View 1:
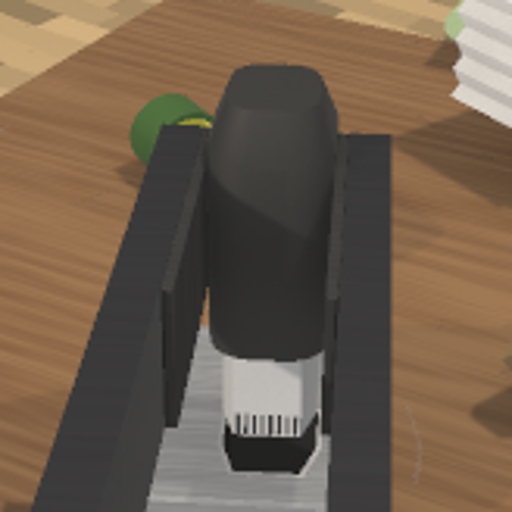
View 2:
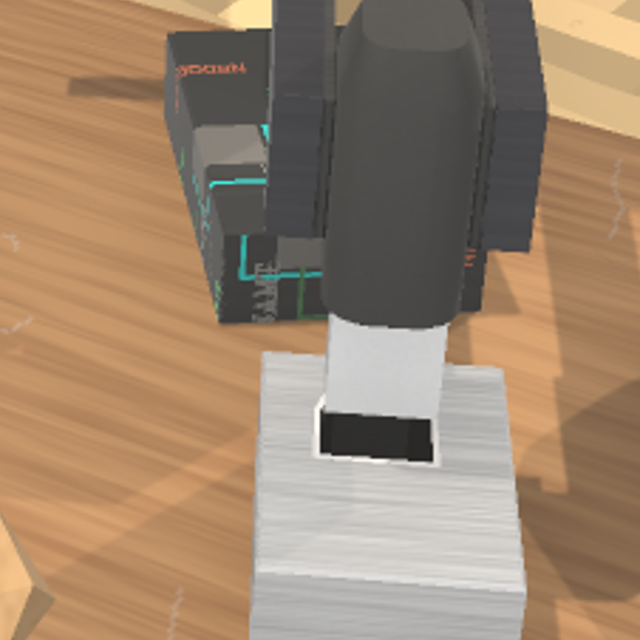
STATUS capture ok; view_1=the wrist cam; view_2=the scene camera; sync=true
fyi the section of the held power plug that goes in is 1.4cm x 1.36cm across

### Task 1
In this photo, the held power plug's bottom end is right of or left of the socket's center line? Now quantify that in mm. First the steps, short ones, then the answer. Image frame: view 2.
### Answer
Lower end at (379, 381), socket at (375, 422)
Gap along the axis ≈ 6.4 mm
Pushed straight in, it lands at (375, 422)
Its miss has a component of 0.0 px right
Scale that way ≈ 8.07 px/mm
Offset = 0.0 / 8.07 = 0.0 mm
So: 0.0 mm

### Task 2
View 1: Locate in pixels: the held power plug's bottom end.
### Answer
(270, 406)

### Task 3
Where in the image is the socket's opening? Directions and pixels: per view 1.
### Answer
(269, 440)

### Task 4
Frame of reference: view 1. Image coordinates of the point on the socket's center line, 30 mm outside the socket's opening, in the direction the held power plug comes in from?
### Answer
(272, 271)

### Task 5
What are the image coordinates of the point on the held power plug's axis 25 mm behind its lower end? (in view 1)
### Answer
(272, 262)

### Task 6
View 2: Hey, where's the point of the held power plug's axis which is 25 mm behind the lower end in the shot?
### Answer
(395, 214)

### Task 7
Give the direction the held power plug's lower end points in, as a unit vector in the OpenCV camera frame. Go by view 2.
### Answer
[0.00, 0.87, 0.50]

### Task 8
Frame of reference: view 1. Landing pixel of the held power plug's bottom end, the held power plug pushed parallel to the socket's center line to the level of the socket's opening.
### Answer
(269, 440)

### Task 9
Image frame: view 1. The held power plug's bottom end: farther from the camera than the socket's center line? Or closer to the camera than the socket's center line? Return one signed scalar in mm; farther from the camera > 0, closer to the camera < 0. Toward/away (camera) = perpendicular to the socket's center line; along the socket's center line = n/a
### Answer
0.0
